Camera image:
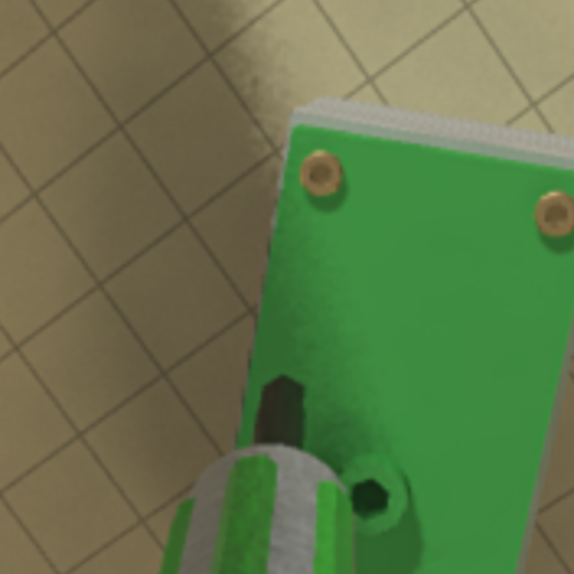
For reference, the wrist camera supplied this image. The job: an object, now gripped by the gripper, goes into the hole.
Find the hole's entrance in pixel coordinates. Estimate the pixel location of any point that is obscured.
[368, 499]
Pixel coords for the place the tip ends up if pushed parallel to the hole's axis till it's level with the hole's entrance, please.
[320, 343]
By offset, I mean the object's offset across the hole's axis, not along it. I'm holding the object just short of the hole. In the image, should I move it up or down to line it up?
down
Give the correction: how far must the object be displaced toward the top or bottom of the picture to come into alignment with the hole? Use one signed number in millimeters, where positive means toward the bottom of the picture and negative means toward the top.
+22.9 mm
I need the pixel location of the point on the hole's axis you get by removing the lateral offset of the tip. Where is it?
[339, 573]
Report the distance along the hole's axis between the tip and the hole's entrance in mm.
Hard to tell when looking along the axis: roughly 19 to 51 mm. A side view would settle it.
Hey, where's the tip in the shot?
[283, 396]
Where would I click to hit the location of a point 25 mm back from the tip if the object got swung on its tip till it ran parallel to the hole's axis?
[255, 436]
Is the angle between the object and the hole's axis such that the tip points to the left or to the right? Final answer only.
left
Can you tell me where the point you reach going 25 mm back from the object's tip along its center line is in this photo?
[277, 450]
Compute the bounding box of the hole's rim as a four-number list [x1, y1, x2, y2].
[347, 478, 389, 520]
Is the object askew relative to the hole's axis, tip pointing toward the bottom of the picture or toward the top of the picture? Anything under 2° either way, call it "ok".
up
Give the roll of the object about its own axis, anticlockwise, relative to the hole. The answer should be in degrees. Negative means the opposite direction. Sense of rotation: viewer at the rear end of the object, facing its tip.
+10
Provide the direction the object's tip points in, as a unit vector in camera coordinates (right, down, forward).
[0.11, -0.39, 0.91]
